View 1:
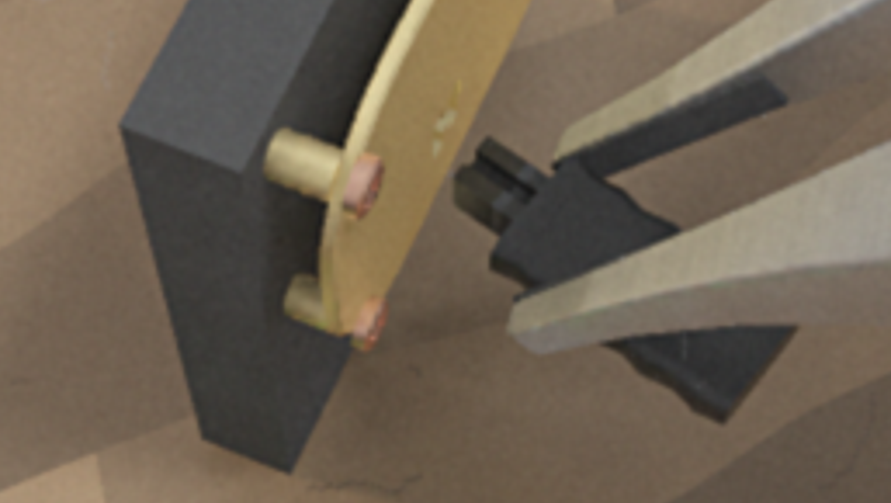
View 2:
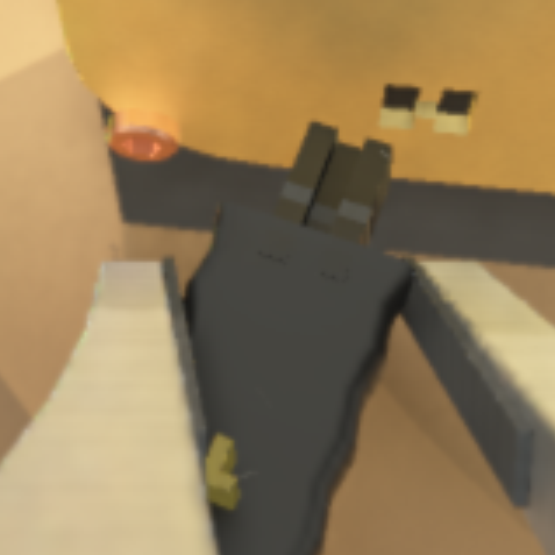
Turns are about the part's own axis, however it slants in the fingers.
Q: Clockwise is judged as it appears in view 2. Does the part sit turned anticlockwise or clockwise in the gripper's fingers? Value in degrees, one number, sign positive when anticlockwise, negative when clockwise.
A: 8.4
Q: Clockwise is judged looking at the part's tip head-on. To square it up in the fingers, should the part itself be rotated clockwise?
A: No
